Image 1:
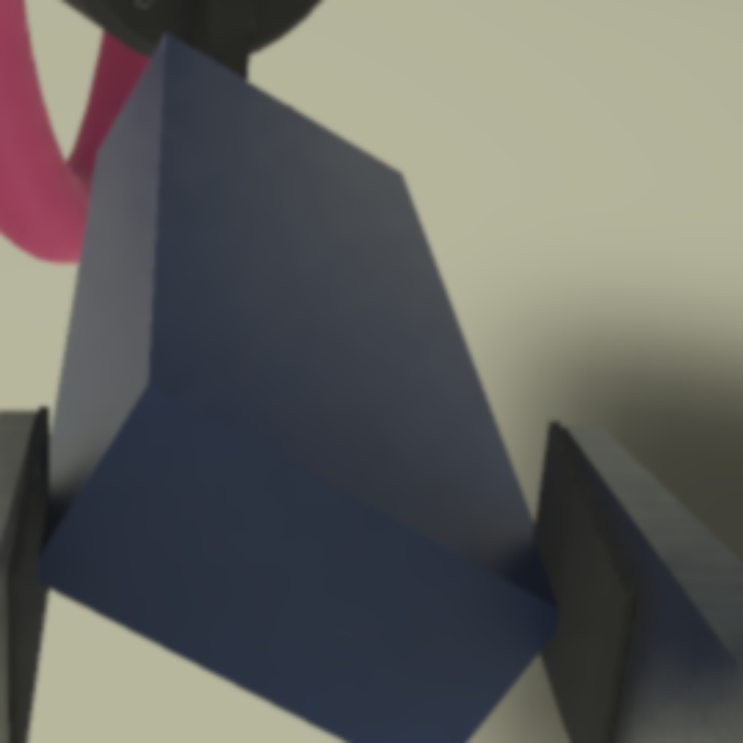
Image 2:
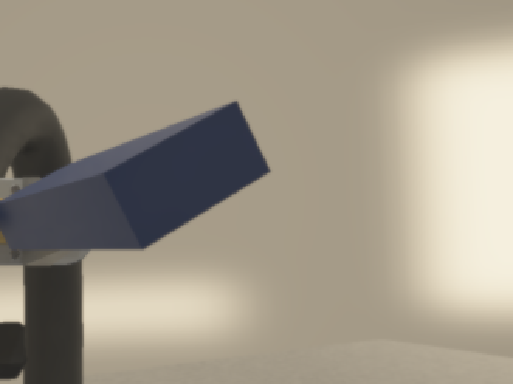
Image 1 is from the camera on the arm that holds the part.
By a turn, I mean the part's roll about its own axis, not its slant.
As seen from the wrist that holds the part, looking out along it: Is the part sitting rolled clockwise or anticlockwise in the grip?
clockwise
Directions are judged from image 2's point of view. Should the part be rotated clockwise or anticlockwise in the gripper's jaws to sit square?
clockwise
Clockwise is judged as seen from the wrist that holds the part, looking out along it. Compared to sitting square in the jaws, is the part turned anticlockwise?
no
